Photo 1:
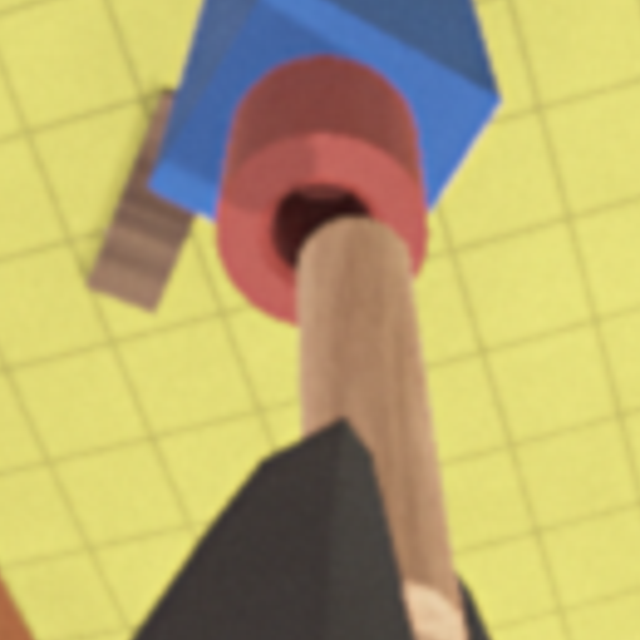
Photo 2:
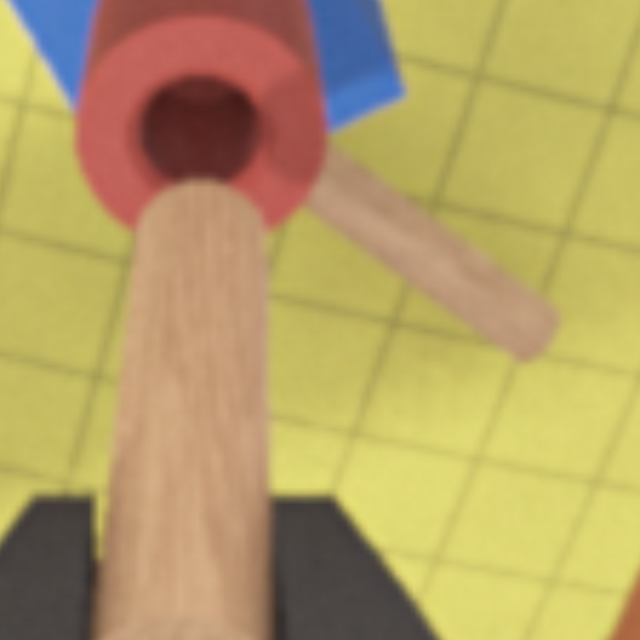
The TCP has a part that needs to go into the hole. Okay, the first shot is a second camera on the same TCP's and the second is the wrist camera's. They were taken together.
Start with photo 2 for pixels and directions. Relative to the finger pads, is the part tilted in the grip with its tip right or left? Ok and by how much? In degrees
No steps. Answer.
Right, 2°
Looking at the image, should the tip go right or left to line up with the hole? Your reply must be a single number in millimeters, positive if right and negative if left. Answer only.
-0.2
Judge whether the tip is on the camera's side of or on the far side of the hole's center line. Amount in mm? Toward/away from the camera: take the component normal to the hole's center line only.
Far side, 5.6 mm
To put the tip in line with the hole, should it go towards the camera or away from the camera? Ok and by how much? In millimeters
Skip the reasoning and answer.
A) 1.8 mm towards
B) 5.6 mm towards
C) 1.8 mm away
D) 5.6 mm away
B
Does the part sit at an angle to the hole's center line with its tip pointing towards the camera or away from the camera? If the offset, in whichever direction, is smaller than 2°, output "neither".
neither
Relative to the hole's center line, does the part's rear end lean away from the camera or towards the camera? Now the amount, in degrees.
Away, 1°
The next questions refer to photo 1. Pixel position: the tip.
(355, 268)
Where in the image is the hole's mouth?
(321, 235)
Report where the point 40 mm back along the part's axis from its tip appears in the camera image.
(367, 431)
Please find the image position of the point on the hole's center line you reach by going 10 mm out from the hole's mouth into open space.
(321, 266)
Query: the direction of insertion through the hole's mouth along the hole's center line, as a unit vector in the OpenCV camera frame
[-0.02, -0.33, 0.94]
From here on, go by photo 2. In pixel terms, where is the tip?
(201, 240)
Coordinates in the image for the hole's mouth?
(201, 137)
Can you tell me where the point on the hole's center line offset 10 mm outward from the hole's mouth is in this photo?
(200, 171)
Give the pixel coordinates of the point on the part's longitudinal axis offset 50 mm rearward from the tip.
(189, 495)
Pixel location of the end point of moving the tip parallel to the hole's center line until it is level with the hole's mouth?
(202, 178)
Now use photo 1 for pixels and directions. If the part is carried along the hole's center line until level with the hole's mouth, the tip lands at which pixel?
(353, 216)
